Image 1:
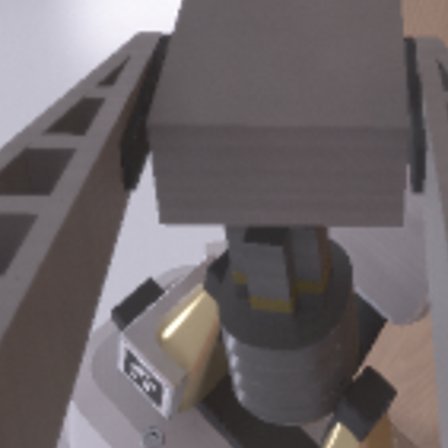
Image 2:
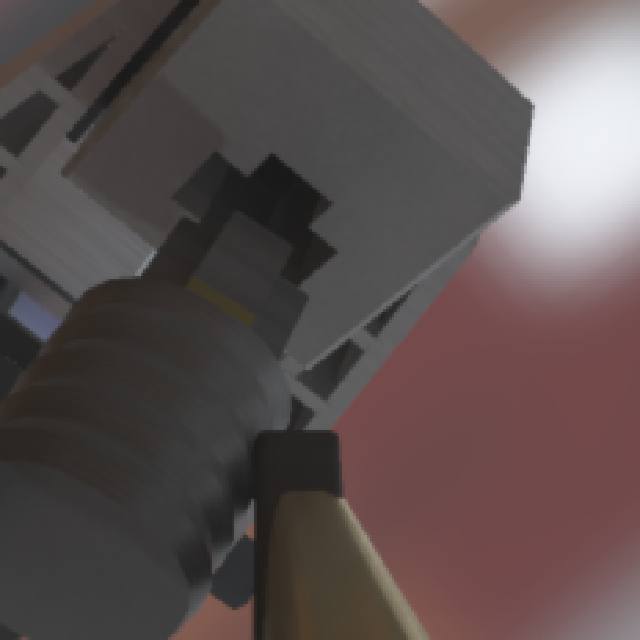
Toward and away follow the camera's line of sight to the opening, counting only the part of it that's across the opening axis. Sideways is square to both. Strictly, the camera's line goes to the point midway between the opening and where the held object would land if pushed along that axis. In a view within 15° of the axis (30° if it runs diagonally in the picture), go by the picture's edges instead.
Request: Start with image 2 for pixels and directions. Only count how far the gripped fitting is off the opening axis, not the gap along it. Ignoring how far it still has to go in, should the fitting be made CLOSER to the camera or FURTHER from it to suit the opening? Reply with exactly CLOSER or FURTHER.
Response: CLOSER
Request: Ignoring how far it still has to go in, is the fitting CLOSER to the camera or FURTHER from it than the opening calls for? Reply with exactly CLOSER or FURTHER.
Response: FURTHER
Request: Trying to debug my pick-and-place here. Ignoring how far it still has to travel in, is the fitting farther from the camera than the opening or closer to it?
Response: Farther
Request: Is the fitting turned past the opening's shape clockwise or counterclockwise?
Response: counterclockwise
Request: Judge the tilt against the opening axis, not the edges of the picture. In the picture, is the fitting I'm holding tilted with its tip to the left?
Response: No
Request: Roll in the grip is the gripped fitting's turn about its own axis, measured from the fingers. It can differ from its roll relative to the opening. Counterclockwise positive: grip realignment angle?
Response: +28°
